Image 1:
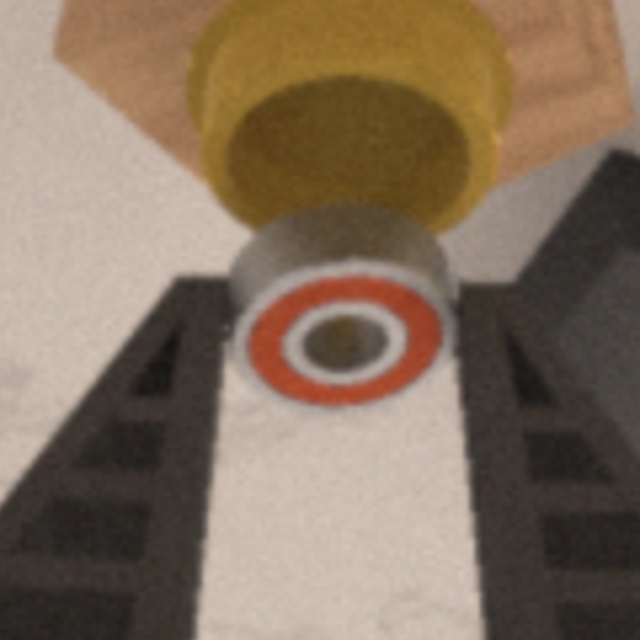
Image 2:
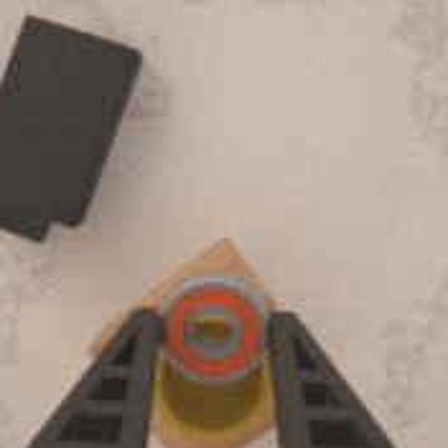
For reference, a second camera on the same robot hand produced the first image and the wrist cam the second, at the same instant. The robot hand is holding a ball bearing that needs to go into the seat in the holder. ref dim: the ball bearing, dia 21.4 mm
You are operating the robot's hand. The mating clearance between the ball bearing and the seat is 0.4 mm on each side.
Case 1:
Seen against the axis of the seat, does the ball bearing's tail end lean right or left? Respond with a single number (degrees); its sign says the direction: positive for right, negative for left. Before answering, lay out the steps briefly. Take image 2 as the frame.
Leading end at (216, 321)
10 mm back along its center line: (211, 337)
If it were straight, that would be at (217, 332)
The difference has a component of 5.2 px left
At about 5.32 px/mm, that's 5.2 / 5.32 = 1.0 mm
Its tail end leans asin(1.0 / 10) = 6° that way, so its leading end points right
Answer: -6
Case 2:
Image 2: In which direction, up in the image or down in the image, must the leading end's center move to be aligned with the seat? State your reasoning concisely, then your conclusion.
Leading end at (216, 321), seat at (211, 382)
Gap along the axis ≈ 2.7 mm
Pushed straight in, it lands at (216, 318)
Its miss has a component of 64.3 px up in the image
Scale that way ≈ 4.62 px/mm
Offset = 64.3 / 4.62 = 13.9 mm
Answer: Down
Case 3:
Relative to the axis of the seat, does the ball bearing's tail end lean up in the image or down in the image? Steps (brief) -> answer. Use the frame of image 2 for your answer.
Leading end at (216, 321)
10 mm back along its center line: (211, 337)
If it were straight, that would be at (217, 332)
The difference has a component of 4.9 px down in the image
At about 5.14 px/mm, that's 4.9 / 5.14 = 1.0 mm
Its tail end leans asin(1.0 / 10) = 6° that way, so its leading end points up in the image
Answer: Down
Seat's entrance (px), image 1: (349, 165)
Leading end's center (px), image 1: (338, 285)
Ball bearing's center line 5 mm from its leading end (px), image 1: (342, 323)
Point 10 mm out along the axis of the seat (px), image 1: (348, 251)
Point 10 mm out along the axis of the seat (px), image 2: (211, 397)
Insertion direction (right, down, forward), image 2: [0.00, -0.15, 0.99]
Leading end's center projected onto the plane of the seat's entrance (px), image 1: (338, 263)
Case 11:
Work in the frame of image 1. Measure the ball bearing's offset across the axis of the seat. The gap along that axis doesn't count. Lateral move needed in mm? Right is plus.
0.8 mm
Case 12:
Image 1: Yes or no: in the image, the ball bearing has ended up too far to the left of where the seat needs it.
Yes
